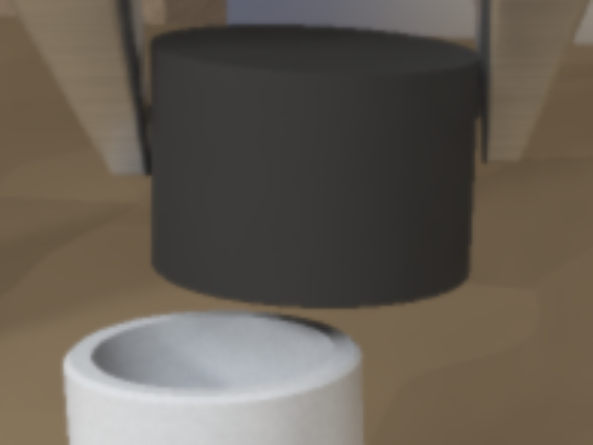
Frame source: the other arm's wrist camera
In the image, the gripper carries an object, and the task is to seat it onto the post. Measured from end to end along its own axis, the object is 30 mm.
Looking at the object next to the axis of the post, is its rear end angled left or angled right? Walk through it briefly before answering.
Bottom at (312, 266)
30 mm back along its center line: (316, 48)
If it were straight, that would be at (306, 48)
The difference has a component of 10.8 px right
At about 7.55 px/mm, that's 10.8 / 7.55 = 1.4 mm
Its rear end leans asin(1.4 / 30) = 3° that way, so its bottom points left
Answer: right

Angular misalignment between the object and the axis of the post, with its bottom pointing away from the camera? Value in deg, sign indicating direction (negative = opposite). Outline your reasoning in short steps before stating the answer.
If it were straight, the object would be seen about 75° from end-on
It's seen about 76° from end-on
Its rear end leans 76 - 75 = 1° away from the camera, so its bottom points towards the camera
Answer: -1

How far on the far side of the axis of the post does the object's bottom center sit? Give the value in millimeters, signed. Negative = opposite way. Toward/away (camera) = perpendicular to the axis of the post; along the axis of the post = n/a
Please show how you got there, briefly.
Bottom at (312, 266), post at (213, 350)
Gap along the axis ≈ 7.5 mm
Pushed straight on, it lands at (313, 318)
Its miss has a component of 29.3 px away from the camera
Scale that way ≈ 2.17 px/mm
Offset = 29.3 / 2.17 = 13.5 mm
Answer: 13.5

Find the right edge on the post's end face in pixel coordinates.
(354, 346)

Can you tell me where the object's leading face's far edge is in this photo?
(307, 230)

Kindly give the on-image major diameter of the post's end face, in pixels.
285

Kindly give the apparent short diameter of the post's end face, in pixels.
85

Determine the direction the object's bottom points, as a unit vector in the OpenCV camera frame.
[-0.06, 0.94, 0.33]

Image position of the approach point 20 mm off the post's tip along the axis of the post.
(207, 202)

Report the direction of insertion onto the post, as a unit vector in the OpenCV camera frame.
[-0.02, 0.94, 0.35]

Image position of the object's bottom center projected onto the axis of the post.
(211, 296)
